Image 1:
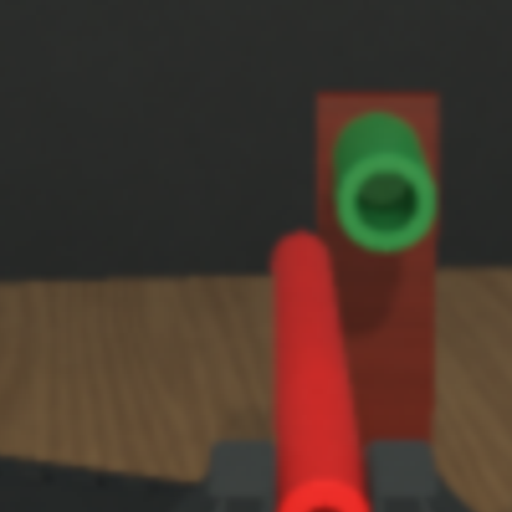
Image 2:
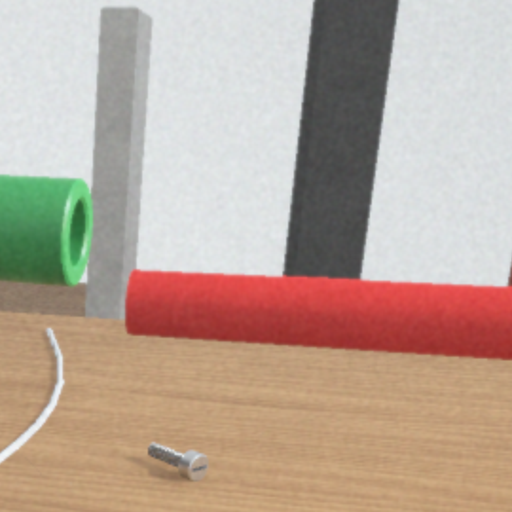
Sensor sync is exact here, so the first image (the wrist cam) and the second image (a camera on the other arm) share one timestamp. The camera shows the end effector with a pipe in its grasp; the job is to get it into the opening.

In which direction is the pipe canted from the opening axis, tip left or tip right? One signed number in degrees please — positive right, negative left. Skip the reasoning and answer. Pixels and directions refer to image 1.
-1.2
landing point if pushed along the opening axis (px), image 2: (50, 295)

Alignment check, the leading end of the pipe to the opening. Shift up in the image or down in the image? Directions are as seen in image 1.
up

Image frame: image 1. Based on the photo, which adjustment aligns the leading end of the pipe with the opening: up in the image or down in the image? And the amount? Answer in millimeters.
6.8 mm up
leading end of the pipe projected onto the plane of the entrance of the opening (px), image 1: (301, 244)
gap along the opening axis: 11.5 mm
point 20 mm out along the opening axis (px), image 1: (392, 231)
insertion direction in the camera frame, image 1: [0.00, -0.21, 0.98]
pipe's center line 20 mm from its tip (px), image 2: (285, 311)
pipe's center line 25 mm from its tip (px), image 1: (304, 298)
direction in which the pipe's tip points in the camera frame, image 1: [-0.02, -0.18, 0.98]
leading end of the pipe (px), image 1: (301, 261)
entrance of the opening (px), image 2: (79, 233)
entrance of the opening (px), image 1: (386, 203)

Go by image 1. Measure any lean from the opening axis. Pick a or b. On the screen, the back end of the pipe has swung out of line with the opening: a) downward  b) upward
b
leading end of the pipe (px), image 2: (131, 302)

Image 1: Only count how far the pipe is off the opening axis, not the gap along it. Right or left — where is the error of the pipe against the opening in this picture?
Left

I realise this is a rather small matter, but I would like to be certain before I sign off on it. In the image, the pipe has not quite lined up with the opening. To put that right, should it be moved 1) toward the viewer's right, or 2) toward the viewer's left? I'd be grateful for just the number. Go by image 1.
1
